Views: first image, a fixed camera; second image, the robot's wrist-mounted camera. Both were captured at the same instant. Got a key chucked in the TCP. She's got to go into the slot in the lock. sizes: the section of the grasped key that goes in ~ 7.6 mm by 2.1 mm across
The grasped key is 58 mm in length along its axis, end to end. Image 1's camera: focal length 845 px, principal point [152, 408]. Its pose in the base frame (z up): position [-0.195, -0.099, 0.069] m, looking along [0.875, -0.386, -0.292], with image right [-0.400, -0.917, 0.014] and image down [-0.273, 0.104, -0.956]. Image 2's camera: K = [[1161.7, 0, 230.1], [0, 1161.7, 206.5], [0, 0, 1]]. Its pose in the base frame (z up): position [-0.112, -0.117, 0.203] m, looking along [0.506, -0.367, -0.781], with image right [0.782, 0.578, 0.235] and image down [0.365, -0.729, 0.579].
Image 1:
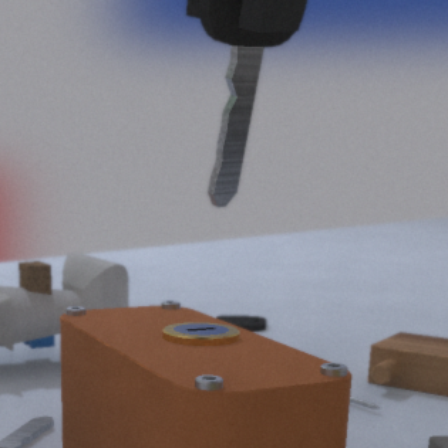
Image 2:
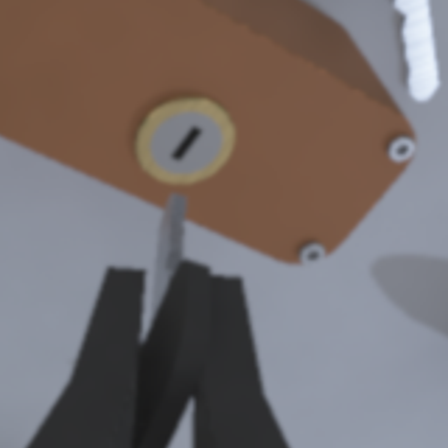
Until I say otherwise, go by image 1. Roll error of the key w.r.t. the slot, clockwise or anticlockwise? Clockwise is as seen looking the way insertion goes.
Anticlockwise
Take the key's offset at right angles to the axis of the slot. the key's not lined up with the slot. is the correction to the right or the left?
to the left
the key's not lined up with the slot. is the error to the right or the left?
to the right
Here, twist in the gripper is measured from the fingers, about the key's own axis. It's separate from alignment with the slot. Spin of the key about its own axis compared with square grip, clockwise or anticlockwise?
Clockwise
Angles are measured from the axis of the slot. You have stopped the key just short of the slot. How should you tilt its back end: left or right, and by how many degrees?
Left, 8°
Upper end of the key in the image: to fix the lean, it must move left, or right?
left
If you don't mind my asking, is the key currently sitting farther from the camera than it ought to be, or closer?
closer
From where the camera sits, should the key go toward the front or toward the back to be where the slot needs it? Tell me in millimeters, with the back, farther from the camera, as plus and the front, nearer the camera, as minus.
+12 mm
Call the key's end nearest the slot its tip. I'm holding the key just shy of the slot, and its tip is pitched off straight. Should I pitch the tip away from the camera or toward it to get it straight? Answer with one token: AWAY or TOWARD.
TOWARD
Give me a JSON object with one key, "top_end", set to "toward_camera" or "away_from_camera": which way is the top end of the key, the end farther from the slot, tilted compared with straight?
{"top_end": "toward_camera"}
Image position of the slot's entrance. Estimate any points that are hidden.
[201, 329]
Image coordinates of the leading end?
[218, 205]
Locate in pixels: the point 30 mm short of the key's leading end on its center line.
[244, 61]
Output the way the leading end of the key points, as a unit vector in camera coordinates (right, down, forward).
[-0.13, 0.85, 0.51]
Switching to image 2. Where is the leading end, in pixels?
[174, 202]
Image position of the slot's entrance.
[186, 143]
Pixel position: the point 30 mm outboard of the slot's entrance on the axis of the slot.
[224, 241]
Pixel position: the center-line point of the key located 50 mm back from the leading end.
[160, 395]
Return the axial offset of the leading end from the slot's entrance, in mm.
30 mm
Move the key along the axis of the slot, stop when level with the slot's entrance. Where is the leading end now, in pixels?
[140, 104]
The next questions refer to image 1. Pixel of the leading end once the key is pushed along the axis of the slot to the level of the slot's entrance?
[213, 340]
